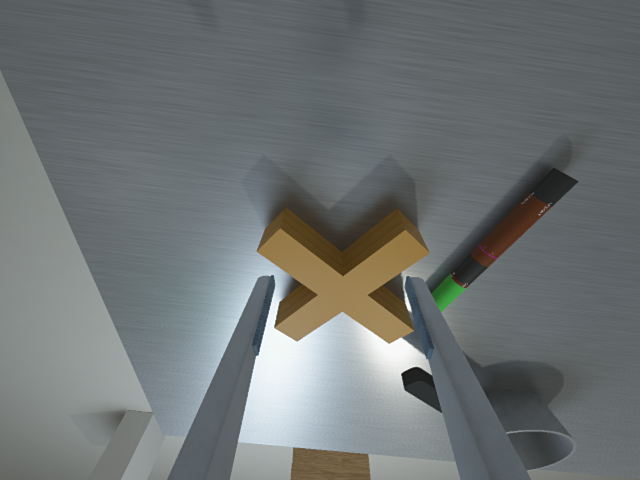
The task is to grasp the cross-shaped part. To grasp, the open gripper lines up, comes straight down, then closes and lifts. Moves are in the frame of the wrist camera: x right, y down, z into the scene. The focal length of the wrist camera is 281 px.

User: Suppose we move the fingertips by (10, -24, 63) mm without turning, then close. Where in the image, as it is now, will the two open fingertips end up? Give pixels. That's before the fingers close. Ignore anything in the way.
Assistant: (302, 235) and (391, 235)

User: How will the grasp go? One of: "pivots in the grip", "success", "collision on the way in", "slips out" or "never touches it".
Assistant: collision on the way in

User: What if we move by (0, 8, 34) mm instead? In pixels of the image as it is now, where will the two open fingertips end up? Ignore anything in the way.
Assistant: (283, 285) and (388, 286)

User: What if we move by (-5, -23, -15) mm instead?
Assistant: (257, 234) and (403, 235)
